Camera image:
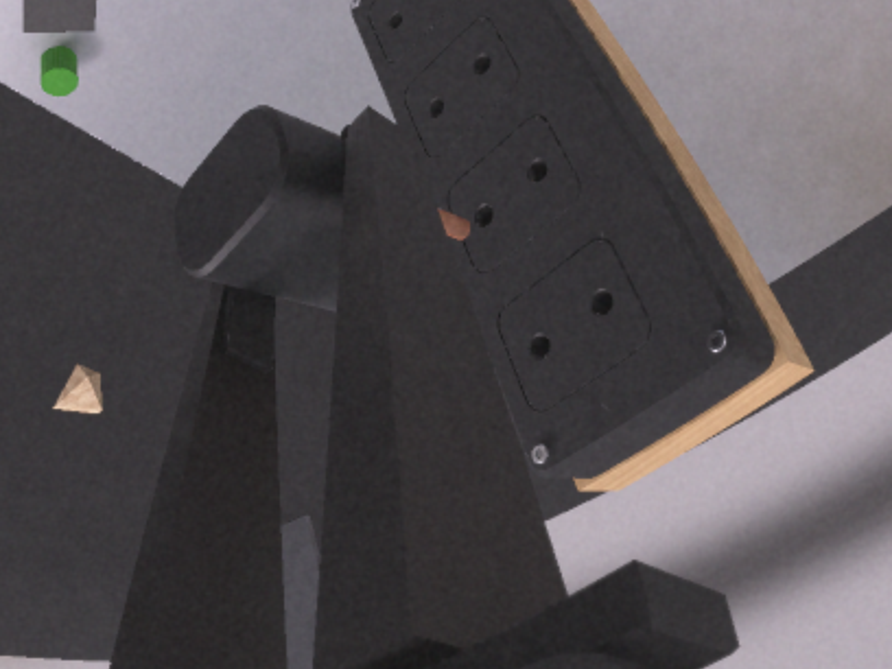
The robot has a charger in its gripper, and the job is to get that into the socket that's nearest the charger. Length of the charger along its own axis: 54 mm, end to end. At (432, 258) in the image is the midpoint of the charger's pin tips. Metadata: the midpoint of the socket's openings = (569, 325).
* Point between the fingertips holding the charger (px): (307, 201)
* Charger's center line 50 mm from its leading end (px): (239, 195)
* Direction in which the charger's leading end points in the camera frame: [0.75, 0.25, 0.61]
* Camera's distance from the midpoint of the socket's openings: 20.4 cm
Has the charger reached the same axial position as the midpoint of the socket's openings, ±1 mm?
No
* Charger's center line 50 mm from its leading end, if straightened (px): (239, 195)
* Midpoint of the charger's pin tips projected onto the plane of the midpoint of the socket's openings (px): (535, 290)
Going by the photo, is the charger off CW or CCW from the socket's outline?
It's off 3° CCW.
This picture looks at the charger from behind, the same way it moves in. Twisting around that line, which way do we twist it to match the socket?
Clockwise.
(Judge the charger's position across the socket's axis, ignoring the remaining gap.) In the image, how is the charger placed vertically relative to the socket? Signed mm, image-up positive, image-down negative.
+5.3 mm
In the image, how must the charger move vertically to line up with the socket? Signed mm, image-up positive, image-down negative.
-5.3 mm
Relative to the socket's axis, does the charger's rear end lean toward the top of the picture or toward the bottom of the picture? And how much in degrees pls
0 deg
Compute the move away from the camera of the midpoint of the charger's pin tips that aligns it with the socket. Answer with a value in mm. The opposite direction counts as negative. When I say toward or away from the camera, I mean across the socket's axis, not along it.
-12.6
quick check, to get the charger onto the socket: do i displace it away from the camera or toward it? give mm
toward the camera, 12.6 mm
